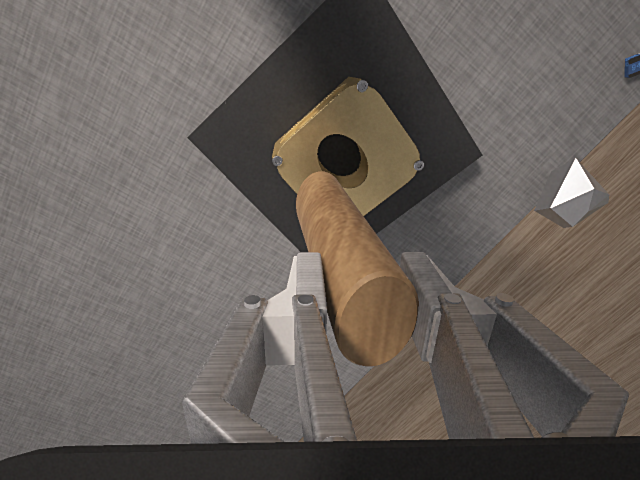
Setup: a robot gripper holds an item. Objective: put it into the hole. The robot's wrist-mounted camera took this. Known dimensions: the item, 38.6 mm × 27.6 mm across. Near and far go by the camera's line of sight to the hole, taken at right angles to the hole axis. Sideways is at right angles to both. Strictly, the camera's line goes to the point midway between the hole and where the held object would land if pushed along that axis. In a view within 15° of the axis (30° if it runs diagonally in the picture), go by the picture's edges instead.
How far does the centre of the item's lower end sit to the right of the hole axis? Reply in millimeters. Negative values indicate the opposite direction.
-21.6

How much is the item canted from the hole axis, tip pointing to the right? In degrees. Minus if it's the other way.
-5

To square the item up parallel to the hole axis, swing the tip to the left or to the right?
Right

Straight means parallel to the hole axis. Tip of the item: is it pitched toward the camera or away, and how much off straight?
Toward, 3°

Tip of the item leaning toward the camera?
Yes

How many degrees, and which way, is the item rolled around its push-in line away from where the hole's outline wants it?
41° clockwise.

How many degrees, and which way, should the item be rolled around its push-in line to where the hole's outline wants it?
41° counterclockwise.

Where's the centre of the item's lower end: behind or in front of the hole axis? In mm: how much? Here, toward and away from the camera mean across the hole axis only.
Behind, 8.7 mm

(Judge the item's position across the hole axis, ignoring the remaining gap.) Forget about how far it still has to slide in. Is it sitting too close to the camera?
No

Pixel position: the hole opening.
(343, 162)

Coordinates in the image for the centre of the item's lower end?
(319, 203)

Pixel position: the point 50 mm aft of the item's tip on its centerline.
(339, 244)

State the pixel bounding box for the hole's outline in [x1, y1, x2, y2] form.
[317, 134, 368, 188]

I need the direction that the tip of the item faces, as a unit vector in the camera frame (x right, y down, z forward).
[-0.15, -0.45, 0.88]

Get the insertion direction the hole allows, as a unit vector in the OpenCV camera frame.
[-0.04, -0.44, 0.90]

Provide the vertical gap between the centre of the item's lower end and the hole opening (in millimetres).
33.0 mm

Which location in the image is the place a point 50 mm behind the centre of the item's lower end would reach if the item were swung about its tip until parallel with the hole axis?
(327, 242)

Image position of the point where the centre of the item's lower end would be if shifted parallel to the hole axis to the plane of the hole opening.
(316, 186)

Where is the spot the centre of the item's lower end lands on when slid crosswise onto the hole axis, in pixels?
(350, 176)
